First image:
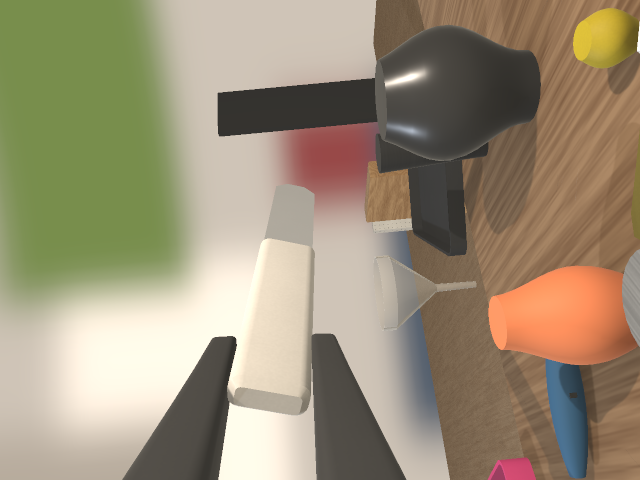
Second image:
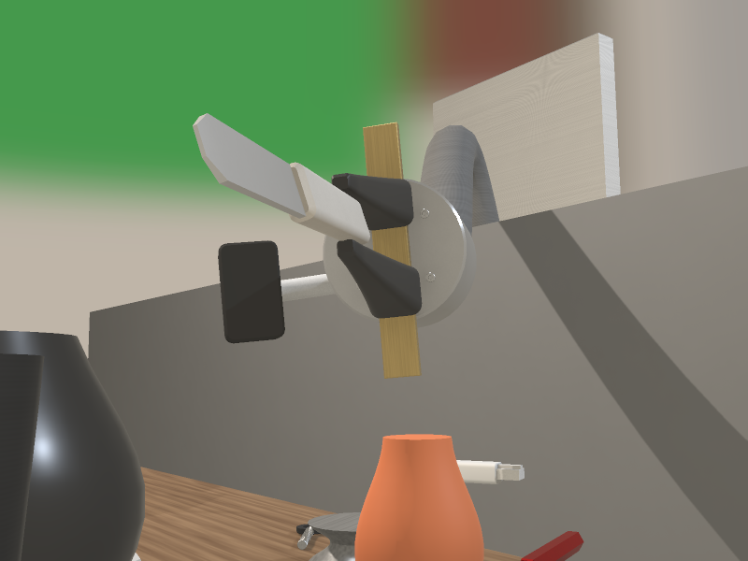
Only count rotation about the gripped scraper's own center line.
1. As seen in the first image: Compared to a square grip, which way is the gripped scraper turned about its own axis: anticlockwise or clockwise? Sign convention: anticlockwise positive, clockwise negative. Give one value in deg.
-13

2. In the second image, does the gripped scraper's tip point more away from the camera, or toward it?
Toward

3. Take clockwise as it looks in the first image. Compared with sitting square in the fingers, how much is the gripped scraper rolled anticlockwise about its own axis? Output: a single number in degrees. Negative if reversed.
-13

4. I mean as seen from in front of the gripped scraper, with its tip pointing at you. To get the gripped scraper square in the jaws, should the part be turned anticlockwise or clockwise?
Clockwise
